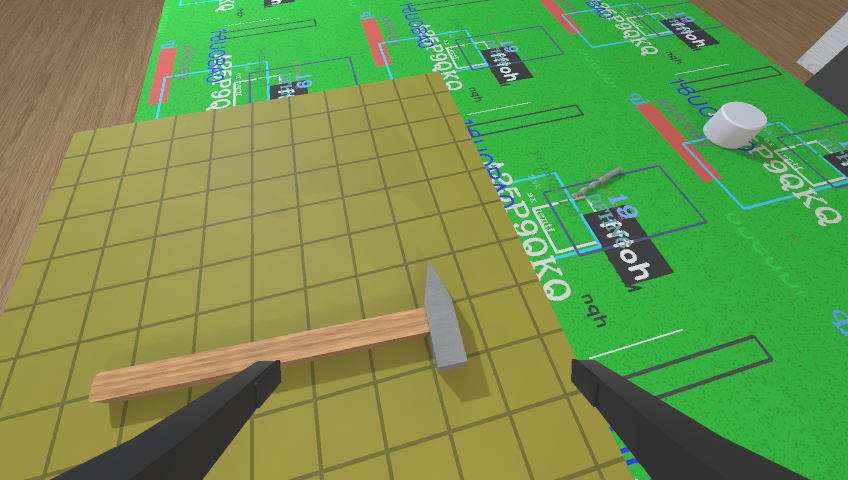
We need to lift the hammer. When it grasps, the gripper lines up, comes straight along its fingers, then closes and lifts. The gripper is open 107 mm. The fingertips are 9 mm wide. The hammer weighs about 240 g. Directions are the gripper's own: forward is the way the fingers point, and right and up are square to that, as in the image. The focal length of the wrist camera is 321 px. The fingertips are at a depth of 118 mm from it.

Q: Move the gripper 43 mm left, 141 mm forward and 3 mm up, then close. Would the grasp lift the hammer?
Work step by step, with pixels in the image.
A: Open fingertips: (305, 279) and (438, 279)
Their height above the table: 8 mm
Way in: a finger hits the hammer at (439, 289).
Answer: No

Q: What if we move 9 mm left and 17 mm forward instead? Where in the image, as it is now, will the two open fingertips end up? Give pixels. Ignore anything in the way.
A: (278, 350) and (530, 349)

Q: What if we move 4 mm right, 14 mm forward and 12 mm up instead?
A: (303, 326) and (565, 325)

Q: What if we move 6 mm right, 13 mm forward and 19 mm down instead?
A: (312, 398) and (569, 397)

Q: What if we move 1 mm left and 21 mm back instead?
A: (246, 405) and (598, 404)
